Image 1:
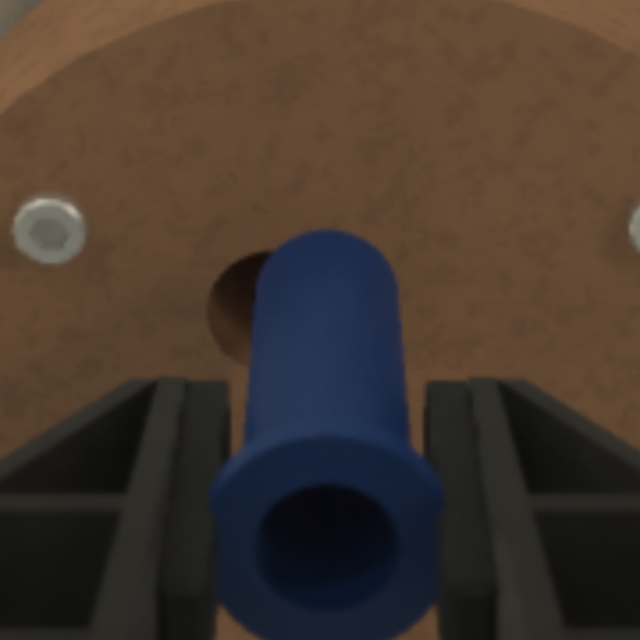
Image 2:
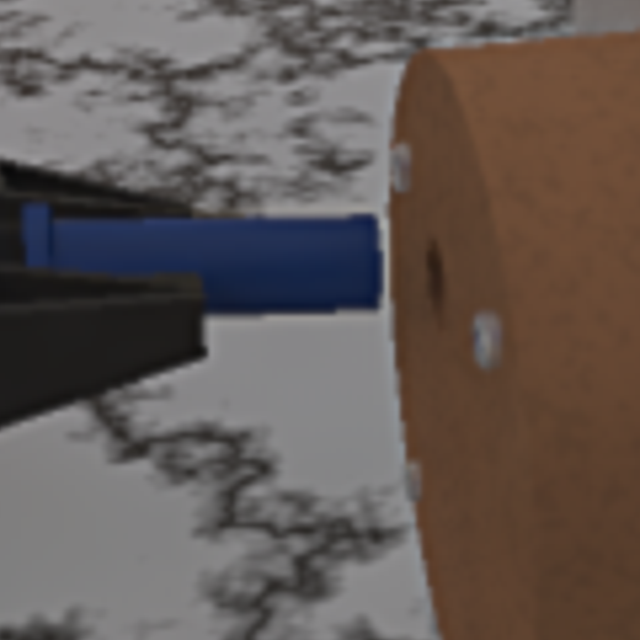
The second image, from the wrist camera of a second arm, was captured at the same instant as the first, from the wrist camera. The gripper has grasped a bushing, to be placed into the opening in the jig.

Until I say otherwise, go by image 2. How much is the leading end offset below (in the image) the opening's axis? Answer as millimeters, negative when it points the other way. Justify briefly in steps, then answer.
Leading end at (376,263), opening at (436,284)
Gap along the axis ≈ 6.5 mm
Pushed straight in, it lands at (442,256)
Its miss has a component of 27.8 px toward the top of the picture
Scale that way ≈ 10.43 px/mm
Offset = 27.8 / 10.43 = 2.7 mm
So: -2.7

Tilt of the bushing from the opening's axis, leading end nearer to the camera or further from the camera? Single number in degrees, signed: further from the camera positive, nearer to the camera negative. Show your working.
If it were straight, the bushing would be seen about 82° from end-on
It's seen about 81° from end-on
Its rear end leans 82 - 81 = 1° nearer to the camera, so its leading end points further from the camera
So: +1

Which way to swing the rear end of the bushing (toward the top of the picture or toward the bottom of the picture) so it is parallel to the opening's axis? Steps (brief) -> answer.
Leading end at (376,263)
20 mm back along its center line: (165,269)
If it were straight, that would be at (167,285)
The difference has a component of 15.8 px toward the top of the picture
At about 10.94 px/mm, that's 15.8 / 10.94 = 1.4 mm
Its rear end leans asin(1.4 / 20) = 4° that way, so its leading end points toward the bottom of the picture
So: down

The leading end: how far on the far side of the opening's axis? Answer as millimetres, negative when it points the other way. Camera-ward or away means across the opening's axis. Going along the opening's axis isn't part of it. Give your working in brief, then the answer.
Image 2: leading end at (376,263), opening at (436,284)
Image 1: leading end at (327,296), opening at (275,312)
Let g be the gap along the axis, d the offset away from image 2's camera, and s the offset downward in image 2
s ≈ -2.7 mm
In image 2 it looks 5.6 mm out along the axis: 0.99 g + 0.17 d = 5.6
In image 1 it looks 3.3 mm across the axis (right is positive): -0.9 d + 0.44 s = 3.3
Solving: g = 6.5 mm, d = -5.0 mm
So: -5.0
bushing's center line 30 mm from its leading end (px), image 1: (327,526)
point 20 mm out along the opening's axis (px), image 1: (273,467)
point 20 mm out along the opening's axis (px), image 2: (237,306)
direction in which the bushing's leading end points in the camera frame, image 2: [0.98, -0.07, 0.17]
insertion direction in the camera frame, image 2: [0.98, -0.14, 0.14]
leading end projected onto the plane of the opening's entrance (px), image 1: (325,252)
